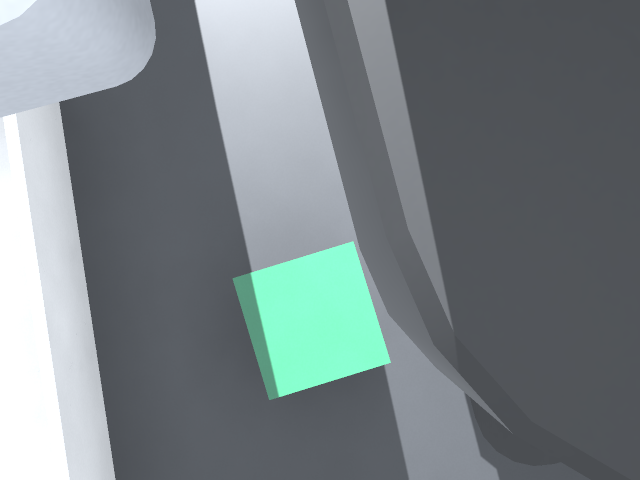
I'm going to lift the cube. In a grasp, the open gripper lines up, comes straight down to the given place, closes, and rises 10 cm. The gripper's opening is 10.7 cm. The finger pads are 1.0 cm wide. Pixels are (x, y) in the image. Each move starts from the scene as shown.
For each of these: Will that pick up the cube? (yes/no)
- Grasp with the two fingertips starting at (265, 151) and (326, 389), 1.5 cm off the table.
yes
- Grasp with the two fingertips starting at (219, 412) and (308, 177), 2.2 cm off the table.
no
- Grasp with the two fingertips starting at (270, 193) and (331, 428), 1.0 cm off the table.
yes
